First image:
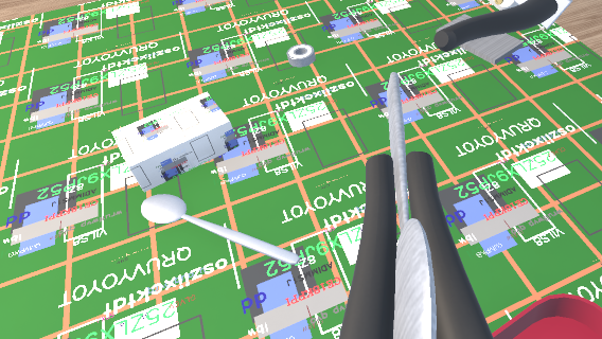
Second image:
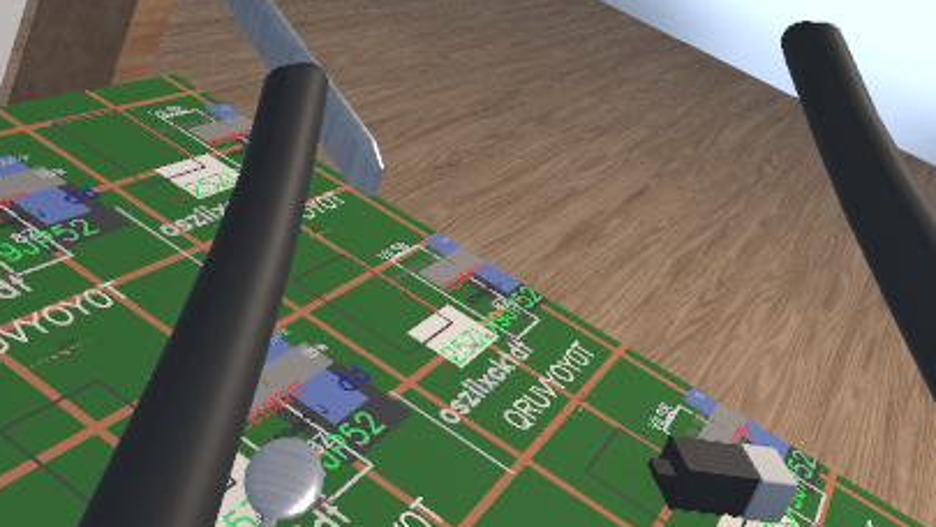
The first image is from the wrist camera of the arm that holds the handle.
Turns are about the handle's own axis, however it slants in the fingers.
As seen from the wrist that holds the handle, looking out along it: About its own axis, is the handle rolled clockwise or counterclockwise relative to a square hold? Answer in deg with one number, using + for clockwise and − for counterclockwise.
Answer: 15
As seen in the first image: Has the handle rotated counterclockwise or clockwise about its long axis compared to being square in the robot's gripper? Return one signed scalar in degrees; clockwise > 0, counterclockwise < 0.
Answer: 15
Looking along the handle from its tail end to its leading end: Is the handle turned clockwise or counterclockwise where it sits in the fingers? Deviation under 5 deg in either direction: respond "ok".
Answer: clockwise
